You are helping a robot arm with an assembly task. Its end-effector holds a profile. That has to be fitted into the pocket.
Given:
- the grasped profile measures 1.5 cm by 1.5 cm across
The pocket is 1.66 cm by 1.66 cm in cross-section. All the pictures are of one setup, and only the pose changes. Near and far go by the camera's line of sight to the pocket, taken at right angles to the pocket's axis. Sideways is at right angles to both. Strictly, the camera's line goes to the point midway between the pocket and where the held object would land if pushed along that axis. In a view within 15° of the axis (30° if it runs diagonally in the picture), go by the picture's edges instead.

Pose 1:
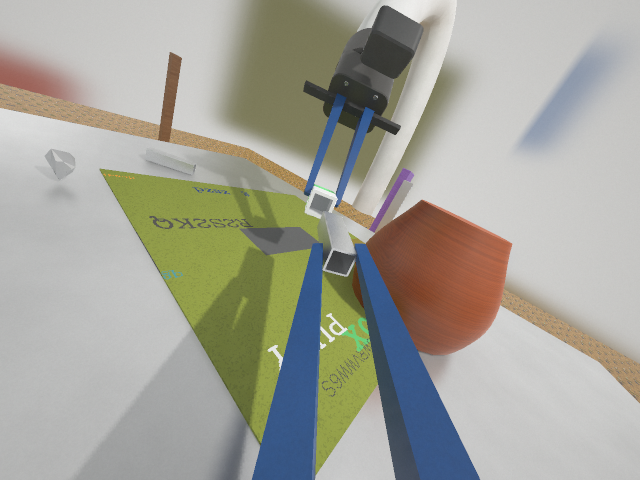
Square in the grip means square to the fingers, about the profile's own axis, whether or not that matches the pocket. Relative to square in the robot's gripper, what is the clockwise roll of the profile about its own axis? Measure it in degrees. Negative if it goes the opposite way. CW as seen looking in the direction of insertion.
20.8
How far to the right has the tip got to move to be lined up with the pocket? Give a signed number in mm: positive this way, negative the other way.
-6
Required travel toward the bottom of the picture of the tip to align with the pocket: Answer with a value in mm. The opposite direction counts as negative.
-7
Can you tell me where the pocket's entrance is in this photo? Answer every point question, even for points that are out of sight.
(320, 205)
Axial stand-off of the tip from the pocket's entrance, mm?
Unclear when looking along the axis: probably 23 to 44 mm. A side view would help.

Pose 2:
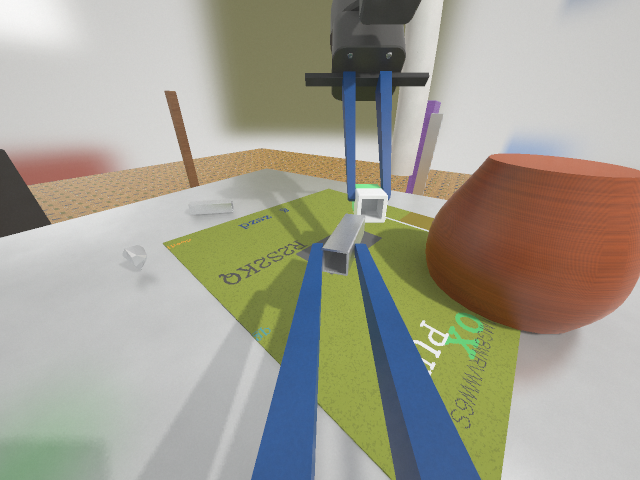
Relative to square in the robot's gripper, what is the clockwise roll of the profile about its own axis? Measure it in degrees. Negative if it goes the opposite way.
-0.1
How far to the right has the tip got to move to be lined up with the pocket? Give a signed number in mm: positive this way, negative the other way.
16
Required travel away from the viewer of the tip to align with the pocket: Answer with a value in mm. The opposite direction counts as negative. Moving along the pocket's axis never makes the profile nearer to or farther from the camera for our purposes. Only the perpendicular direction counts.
0
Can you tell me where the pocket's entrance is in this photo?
(371, 209)
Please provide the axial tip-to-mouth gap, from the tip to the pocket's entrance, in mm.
14 mm

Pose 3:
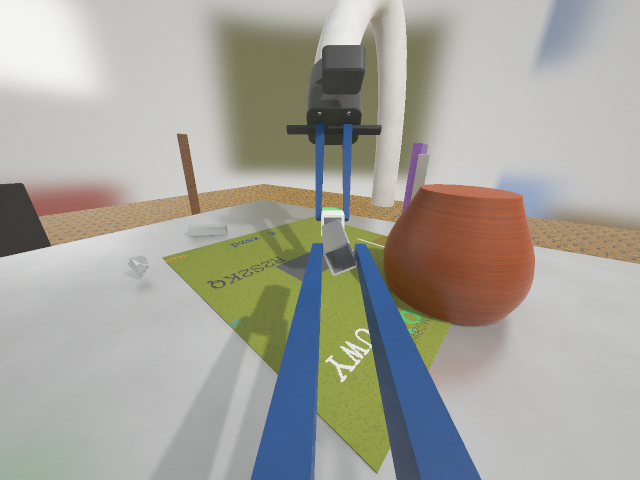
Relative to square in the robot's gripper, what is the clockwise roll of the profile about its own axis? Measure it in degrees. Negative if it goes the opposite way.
-23.2
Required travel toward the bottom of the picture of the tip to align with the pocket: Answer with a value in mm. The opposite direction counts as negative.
8
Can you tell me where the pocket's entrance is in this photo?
(332, 225)
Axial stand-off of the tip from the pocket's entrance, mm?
Unclear when looking along the axis: probably 41 to 64 mm. A side view would help.
